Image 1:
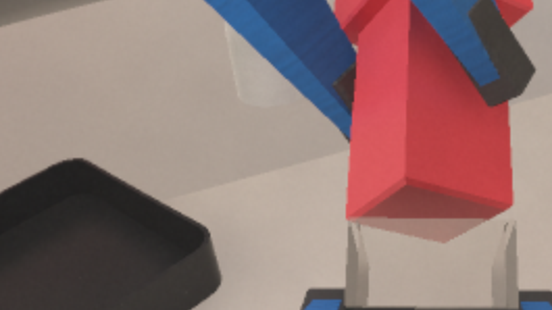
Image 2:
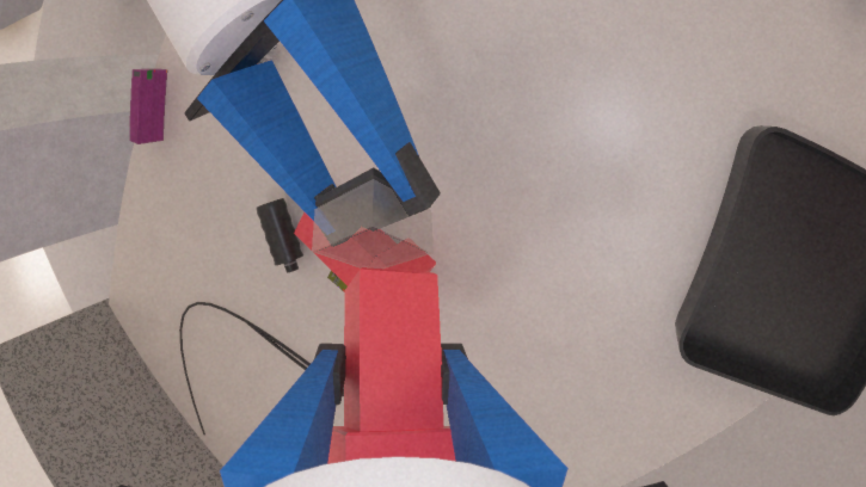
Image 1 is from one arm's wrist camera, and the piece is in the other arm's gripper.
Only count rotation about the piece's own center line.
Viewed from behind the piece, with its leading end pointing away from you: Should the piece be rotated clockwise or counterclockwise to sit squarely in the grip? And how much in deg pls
counterclockwise, 16 degrees
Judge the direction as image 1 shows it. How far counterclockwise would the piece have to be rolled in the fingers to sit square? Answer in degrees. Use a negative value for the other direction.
-16
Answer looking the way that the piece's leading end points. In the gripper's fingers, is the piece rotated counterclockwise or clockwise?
clockwise
